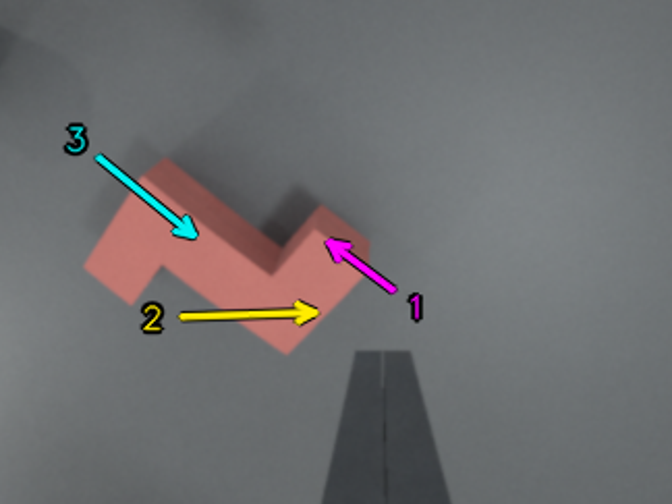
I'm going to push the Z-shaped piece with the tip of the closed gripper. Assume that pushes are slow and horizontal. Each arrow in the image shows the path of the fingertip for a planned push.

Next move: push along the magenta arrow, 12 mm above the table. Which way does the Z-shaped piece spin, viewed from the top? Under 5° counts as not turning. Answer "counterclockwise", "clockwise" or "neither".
counterclockwise
